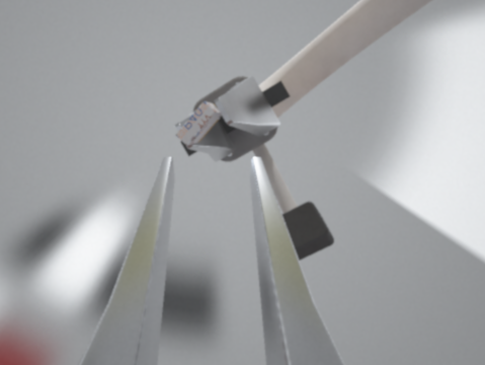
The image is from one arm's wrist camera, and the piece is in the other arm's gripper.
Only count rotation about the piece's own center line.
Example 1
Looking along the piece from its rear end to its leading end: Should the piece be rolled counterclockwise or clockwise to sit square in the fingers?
Counterclockwise
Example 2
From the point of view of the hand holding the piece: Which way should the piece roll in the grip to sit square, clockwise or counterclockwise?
Counterclockwise
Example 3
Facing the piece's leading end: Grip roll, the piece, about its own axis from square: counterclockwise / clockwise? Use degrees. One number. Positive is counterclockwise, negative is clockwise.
18
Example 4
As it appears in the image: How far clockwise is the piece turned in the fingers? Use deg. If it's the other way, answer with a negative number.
-18
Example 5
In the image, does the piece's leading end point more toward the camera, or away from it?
Toward
